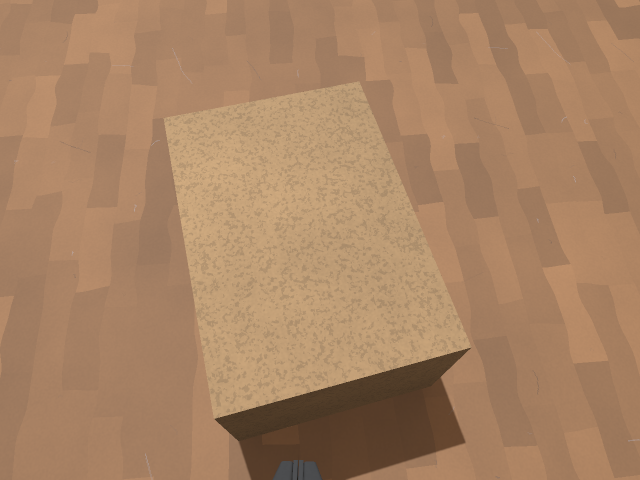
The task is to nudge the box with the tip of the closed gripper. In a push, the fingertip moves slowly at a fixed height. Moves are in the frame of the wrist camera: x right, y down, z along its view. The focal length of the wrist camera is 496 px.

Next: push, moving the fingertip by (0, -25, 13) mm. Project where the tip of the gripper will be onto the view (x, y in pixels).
(300, 355)

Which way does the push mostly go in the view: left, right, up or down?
up

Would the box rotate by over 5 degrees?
No

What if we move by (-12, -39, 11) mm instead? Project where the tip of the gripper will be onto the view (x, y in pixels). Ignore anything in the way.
(253, 305)
